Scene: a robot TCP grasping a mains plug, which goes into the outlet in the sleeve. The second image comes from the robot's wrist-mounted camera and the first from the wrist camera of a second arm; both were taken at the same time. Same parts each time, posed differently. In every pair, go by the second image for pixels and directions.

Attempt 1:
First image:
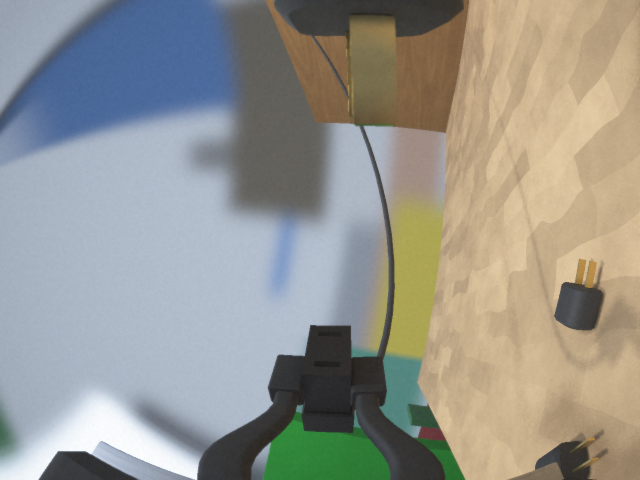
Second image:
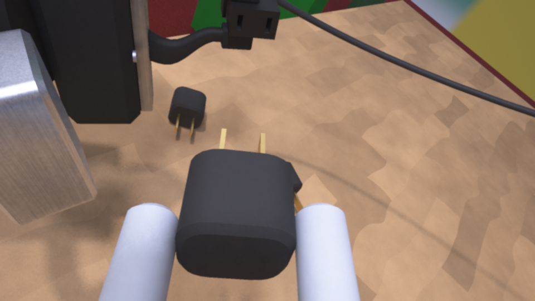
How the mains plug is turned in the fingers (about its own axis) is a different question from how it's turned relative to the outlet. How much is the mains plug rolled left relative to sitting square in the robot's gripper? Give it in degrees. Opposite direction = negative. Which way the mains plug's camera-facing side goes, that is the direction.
-9

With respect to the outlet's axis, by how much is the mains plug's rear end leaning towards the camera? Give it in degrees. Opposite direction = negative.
3

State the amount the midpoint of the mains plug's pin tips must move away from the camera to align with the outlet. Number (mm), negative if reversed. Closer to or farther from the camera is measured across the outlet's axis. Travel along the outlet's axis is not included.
-5.8

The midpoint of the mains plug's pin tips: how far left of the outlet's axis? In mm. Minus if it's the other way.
12.6

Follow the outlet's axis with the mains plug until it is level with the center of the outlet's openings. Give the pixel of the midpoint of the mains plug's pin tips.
(228, 41)

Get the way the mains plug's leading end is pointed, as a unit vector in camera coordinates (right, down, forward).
[0.00, -0.73, 0.68]

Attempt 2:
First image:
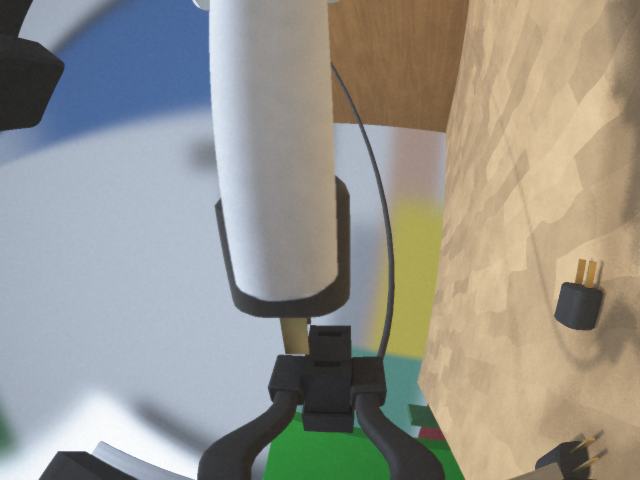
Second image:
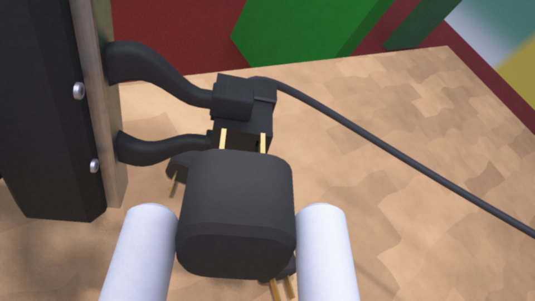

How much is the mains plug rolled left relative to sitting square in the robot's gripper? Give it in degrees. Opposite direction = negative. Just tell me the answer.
-9

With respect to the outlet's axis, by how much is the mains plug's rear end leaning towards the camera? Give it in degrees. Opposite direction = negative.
0

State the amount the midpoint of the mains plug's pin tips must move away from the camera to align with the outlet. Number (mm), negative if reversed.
8.1

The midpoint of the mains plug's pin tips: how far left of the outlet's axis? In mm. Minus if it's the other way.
-0.7

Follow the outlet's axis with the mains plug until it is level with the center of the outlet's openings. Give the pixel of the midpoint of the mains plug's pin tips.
(243, 128)

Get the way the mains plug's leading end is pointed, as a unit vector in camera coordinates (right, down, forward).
[0.00, -0.73, 0.68]

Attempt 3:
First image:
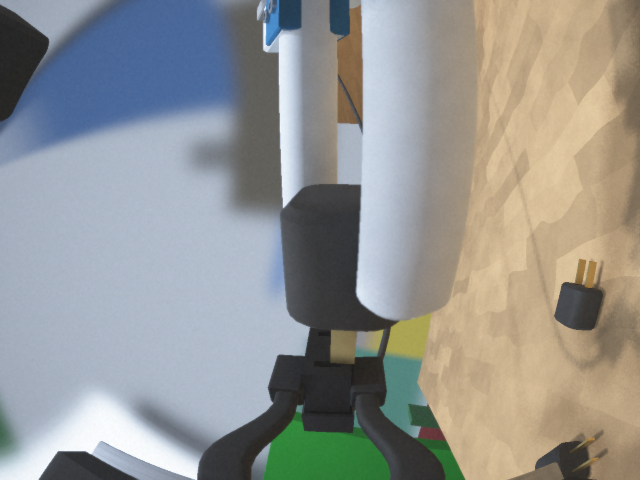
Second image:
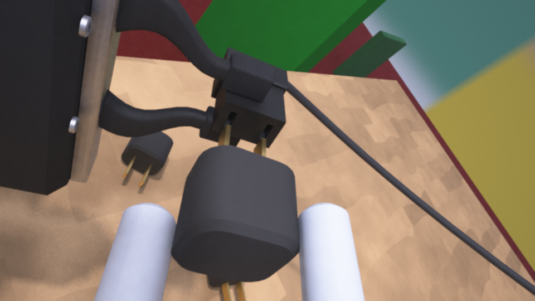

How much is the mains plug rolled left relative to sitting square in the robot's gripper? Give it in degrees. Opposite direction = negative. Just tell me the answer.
-28

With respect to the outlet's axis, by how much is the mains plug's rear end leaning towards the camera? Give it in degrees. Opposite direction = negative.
-2

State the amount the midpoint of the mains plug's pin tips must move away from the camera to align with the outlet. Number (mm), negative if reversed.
-3.9

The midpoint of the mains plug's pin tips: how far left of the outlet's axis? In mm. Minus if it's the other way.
1.8

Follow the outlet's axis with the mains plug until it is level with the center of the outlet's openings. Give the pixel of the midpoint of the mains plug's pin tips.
(242, 134)

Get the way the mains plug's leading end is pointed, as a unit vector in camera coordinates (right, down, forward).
[0.00, -0.73, 0.68]

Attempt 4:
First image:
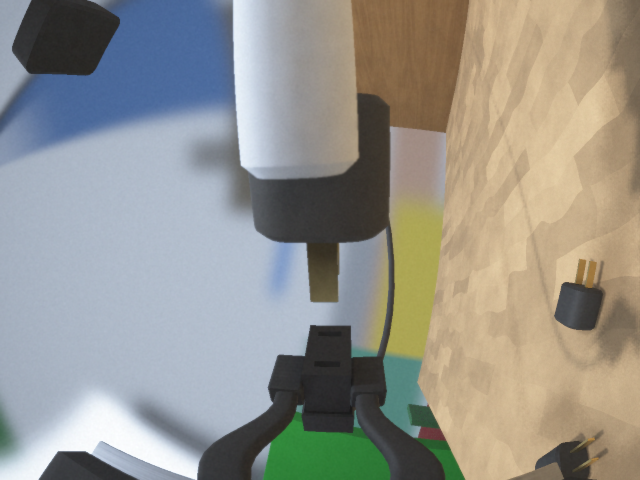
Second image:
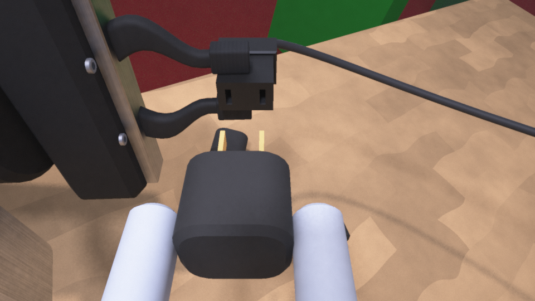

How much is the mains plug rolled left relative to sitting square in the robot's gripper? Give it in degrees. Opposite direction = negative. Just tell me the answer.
0

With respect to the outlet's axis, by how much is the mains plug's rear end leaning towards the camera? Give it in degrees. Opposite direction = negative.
0

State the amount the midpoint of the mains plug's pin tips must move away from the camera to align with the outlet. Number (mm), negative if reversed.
0.0

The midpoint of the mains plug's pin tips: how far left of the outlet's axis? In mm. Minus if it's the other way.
0.0

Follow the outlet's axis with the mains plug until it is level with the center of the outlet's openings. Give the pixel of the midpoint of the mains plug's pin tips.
(245, 97)

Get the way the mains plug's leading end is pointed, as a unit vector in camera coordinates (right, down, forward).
[0.00, -0.73, 0.68]

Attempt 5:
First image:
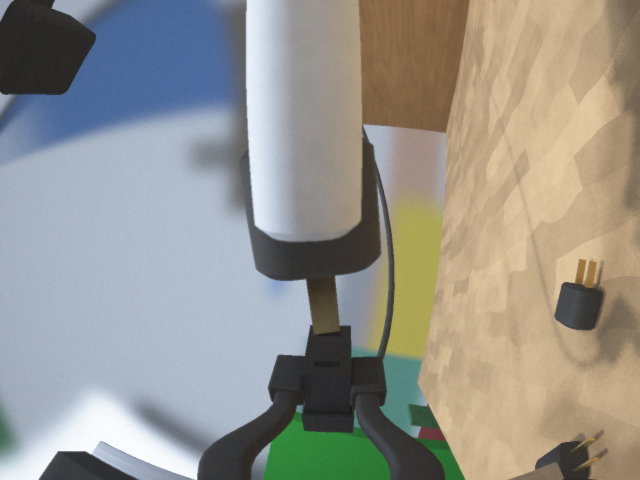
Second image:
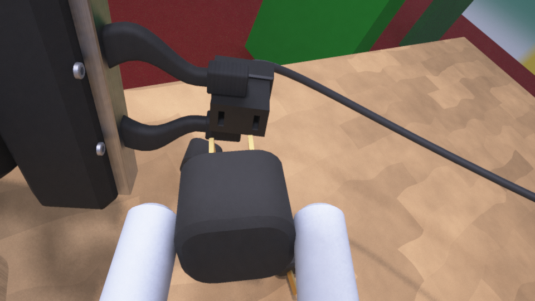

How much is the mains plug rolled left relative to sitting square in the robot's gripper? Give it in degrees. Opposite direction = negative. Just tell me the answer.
0

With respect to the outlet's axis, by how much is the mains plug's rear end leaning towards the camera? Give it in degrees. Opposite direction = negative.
4

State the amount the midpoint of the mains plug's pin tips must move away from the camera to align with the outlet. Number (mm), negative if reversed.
0.6

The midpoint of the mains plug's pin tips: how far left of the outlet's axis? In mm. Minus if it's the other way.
1.6

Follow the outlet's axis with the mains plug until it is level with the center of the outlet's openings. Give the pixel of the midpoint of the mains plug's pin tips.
(234, 119)

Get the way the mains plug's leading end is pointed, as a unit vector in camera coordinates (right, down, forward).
[-0.11, -0.67, 0.73]
